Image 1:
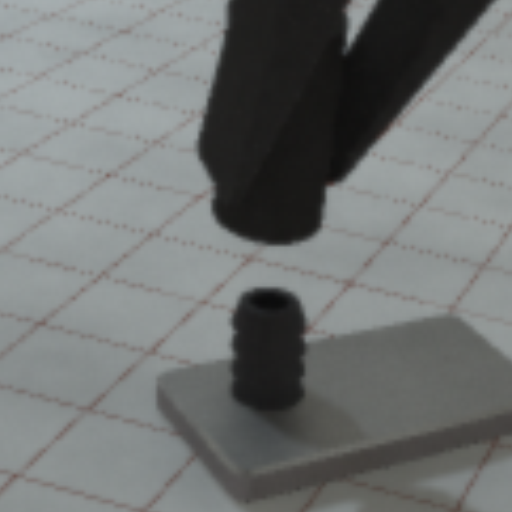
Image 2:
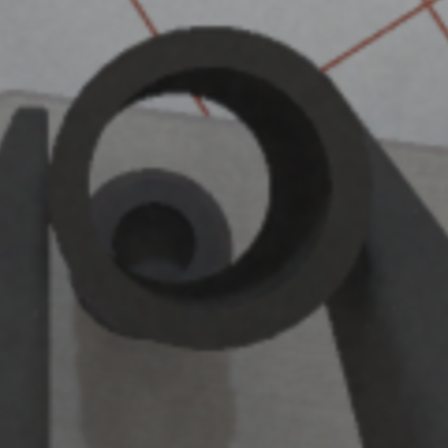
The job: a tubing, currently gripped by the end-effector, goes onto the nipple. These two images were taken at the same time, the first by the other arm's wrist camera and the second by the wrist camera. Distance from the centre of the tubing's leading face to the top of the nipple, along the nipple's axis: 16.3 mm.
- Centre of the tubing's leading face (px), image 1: (267, 216)
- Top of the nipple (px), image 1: (269, 301)
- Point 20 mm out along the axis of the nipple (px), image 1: (272, 204)
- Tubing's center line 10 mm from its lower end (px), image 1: (272, 168)
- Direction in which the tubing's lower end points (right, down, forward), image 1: [-0.20, 0.72, 0.67]
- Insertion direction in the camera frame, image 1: [-0.12, 0.79, 0.60]
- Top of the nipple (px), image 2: (154, 243)
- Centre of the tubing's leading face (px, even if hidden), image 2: (175, 188)
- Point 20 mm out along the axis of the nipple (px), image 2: (167, 217)
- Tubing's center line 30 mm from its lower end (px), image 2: (200, 188)
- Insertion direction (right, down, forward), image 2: [0.00, 0.27, 0.96]
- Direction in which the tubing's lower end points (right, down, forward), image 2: [0.01, 0.15, 0.99]
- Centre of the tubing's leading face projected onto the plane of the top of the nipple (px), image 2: (164, 211)
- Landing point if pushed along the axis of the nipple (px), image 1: (265, 294)
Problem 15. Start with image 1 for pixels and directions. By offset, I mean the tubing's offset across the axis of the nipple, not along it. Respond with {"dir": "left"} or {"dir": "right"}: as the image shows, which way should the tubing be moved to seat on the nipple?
{"dir": "right"}
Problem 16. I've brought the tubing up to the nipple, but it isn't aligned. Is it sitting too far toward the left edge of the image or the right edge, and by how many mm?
The left edge, 0.9 mm
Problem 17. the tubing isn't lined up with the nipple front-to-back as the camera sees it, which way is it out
back, away from the camera
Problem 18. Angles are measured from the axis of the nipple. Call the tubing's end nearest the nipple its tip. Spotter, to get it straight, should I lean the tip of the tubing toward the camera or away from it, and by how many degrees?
Toward the camera, 6°
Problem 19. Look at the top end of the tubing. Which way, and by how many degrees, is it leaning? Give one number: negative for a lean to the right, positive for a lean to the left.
-4°
